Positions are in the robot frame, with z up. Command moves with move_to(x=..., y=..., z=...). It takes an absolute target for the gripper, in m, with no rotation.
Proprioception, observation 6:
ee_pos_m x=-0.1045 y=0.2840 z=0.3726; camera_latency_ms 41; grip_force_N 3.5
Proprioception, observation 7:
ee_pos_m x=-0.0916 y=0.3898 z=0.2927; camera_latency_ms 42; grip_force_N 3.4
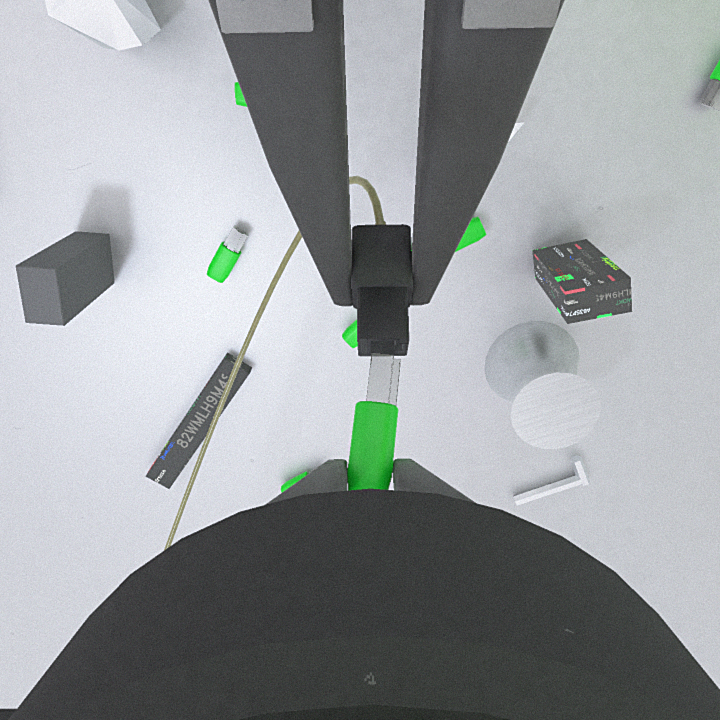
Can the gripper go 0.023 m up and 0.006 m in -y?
move_to(x=-0.0916, y=0.3838, z=0.3157)
